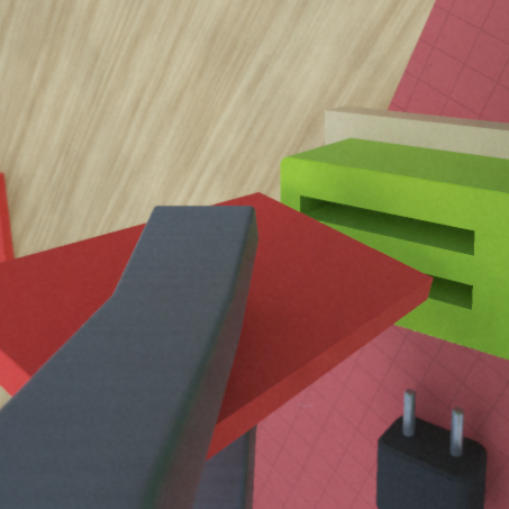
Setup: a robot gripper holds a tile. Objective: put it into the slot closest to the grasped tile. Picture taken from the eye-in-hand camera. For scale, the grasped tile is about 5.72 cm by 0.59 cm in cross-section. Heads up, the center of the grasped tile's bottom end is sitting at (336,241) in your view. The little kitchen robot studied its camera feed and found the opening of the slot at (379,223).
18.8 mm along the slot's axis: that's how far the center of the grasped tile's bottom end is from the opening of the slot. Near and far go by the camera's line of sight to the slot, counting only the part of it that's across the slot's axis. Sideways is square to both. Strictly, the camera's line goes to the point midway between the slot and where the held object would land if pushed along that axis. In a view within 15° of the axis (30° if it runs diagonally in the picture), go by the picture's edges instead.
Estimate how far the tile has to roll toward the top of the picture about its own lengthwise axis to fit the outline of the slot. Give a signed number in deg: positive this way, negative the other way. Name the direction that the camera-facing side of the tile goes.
12
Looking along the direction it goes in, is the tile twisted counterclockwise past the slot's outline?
No.
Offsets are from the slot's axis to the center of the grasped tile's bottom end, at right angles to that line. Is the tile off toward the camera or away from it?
away
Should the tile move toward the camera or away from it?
toward
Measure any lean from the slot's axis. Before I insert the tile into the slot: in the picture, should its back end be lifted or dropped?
Dropped
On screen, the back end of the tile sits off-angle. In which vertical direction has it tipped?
Up
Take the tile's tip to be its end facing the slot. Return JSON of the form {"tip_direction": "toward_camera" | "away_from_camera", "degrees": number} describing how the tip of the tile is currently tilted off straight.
{"tip_direction": "away_from_camera", "degrees": 2}
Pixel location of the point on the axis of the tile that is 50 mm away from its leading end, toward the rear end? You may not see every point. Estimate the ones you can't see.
(193,303)
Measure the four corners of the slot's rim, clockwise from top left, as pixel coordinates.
(299,195), (474,230), (473,255), (299,216)
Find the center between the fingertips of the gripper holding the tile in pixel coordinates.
(216,273)
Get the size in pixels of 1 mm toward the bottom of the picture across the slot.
3.5
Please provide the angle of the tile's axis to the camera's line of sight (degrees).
38°
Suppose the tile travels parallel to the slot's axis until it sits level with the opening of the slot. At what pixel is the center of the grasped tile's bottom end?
(373,221)
